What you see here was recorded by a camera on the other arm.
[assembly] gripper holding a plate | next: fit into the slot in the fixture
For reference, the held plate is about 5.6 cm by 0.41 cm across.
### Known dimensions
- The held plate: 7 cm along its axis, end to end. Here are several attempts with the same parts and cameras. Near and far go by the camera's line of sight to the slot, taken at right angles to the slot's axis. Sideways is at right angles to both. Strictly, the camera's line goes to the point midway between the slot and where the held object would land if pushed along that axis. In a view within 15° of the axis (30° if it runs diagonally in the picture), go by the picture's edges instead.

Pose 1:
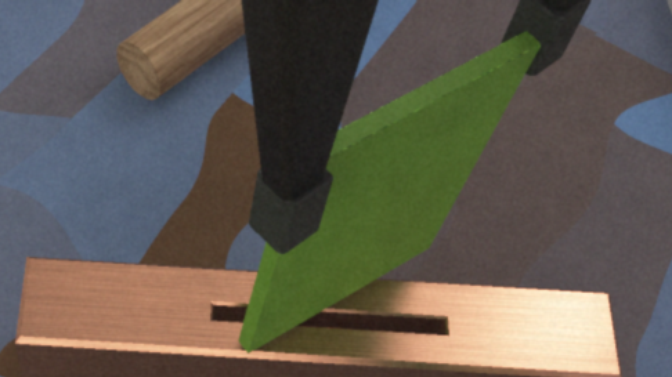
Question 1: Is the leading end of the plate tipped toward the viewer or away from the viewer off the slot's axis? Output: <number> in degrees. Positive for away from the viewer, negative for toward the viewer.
0

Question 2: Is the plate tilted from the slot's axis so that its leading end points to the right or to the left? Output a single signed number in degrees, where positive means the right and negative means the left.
-2

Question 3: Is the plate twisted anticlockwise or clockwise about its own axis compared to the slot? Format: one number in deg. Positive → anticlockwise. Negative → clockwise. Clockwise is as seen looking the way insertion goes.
37

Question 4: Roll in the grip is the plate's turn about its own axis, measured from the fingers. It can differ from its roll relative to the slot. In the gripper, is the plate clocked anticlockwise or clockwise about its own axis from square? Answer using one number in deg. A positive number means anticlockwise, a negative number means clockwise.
-6
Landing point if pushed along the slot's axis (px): [335, 295]

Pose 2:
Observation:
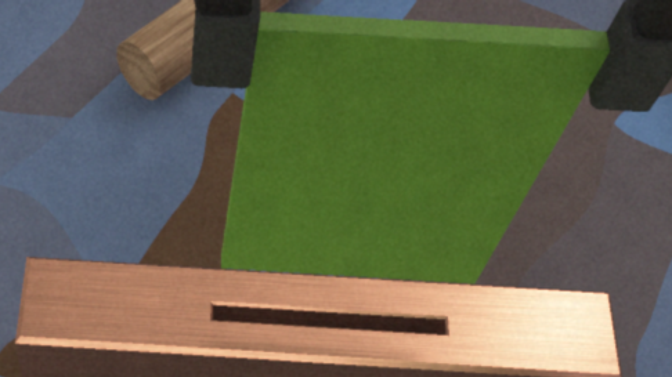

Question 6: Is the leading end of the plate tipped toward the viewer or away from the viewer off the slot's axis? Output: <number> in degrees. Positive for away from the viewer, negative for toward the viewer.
0

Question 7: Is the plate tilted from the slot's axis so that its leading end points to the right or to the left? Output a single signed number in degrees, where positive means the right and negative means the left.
0

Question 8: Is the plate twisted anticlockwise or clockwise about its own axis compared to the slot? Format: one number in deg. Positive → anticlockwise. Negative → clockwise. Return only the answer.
0

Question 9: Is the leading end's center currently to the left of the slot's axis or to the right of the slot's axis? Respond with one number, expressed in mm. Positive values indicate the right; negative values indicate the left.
0

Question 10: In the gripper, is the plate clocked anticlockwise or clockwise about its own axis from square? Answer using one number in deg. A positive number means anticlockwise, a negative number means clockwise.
0
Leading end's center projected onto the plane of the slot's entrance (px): [329, 318]

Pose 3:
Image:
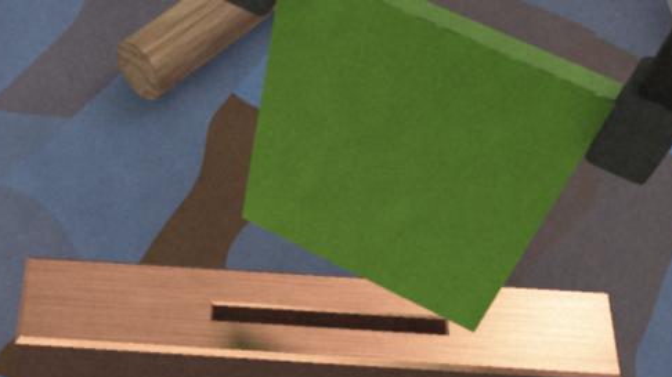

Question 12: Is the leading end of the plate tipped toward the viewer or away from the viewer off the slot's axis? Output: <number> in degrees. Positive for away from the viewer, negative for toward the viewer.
0

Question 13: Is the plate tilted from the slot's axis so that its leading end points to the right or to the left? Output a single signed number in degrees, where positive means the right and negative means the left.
0

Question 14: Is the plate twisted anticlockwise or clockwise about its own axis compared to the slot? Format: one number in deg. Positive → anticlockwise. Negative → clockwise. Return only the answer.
-28

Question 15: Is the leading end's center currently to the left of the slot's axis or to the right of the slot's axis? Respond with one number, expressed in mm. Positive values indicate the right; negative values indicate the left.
2

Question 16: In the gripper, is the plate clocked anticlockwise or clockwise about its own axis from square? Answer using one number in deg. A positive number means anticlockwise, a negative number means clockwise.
0
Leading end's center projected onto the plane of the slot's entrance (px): [336, 326]

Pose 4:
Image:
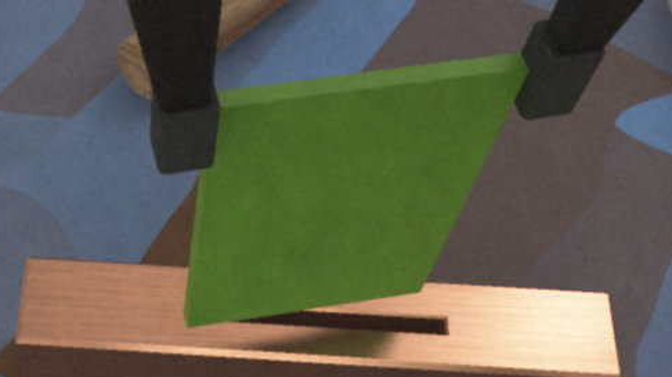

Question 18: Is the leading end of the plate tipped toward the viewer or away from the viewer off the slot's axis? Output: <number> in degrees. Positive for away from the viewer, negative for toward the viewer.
-2

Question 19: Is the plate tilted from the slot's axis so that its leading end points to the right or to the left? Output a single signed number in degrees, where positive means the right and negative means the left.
0

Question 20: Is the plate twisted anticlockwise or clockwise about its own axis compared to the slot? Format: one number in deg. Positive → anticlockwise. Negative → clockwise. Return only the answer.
15

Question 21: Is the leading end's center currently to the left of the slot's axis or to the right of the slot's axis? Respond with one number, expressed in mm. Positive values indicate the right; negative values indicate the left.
-7

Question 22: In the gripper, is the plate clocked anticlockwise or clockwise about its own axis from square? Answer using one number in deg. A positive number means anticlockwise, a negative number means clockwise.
0
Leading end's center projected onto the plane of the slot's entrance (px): [296, 324]

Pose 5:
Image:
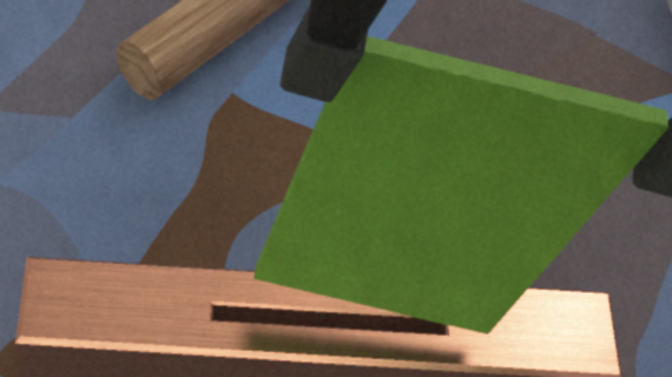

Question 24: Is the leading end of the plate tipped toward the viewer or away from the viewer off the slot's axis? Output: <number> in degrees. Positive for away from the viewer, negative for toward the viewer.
-5

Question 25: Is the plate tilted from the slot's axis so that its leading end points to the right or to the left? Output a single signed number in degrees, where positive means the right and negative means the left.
-6

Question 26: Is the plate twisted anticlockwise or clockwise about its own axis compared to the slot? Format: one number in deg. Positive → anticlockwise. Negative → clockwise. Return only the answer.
-7

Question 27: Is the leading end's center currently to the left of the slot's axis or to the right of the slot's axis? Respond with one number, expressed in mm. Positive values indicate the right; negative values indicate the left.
8

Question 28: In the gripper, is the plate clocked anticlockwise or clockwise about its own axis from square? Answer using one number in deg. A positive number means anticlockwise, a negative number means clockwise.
-1
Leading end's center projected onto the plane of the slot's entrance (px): [362, 323]

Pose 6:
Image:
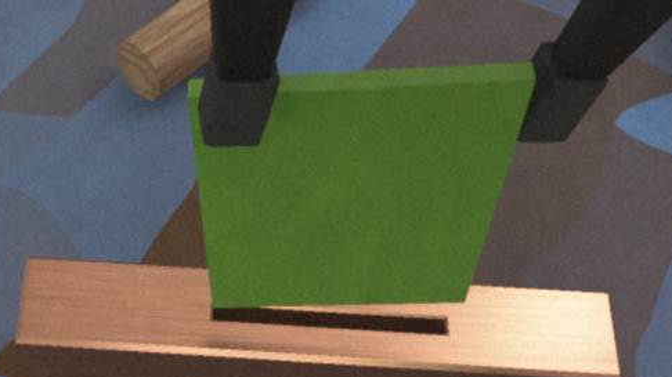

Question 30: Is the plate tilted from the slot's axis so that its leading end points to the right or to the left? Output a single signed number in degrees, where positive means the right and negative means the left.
7

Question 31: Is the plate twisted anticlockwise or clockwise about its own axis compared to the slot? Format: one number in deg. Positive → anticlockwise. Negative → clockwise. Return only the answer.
1

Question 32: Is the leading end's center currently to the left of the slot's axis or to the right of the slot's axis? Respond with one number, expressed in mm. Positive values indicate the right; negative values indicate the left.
0

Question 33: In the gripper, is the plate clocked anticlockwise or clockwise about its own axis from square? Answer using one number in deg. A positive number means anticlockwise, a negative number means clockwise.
-9
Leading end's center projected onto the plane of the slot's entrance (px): [324, 330]

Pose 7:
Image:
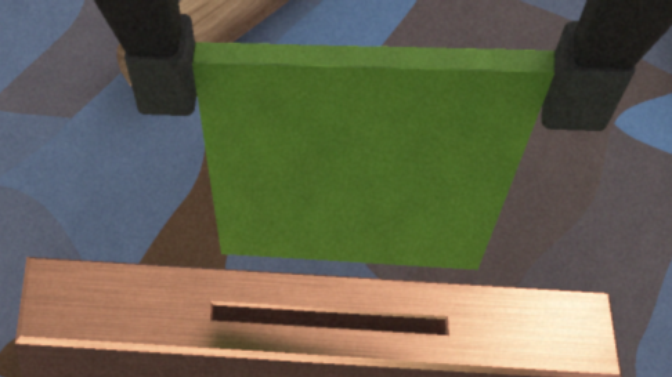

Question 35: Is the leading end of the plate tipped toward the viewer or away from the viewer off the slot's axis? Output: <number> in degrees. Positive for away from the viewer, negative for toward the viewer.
10

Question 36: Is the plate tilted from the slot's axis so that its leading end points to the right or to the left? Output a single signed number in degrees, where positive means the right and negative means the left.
6

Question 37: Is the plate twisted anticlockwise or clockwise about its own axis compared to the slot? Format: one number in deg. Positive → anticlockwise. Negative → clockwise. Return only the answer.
-5

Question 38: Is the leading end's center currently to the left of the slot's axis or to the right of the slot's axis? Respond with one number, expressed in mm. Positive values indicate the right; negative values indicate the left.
-1

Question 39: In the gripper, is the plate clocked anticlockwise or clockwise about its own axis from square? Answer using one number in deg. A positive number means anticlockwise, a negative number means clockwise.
0
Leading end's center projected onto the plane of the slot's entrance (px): [329, 305]

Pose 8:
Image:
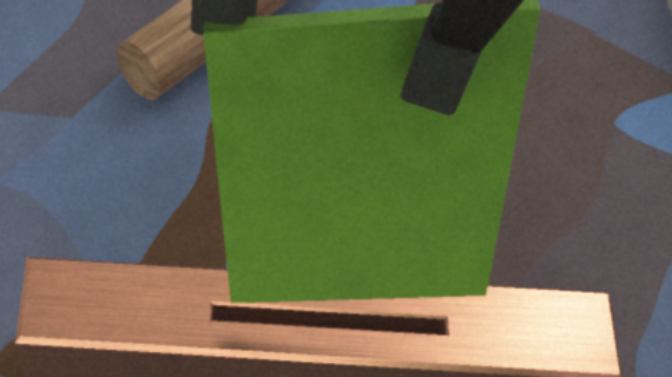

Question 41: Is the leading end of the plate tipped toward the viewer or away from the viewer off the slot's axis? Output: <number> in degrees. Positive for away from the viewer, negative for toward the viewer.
-8

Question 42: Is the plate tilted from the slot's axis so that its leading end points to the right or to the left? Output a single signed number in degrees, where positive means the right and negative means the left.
12

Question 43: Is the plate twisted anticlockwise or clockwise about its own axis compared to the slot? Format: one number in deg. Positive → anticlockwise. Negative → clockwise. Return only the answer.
0

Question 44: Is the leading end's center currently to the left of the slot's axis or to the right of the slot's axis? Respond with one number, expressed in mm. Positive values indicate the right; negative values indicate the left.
4

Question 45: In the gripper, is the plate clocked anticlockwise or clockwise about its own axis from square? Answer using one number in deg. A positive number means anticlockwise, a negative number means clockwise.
18
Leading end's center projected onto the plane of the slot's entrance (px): [341, 329]
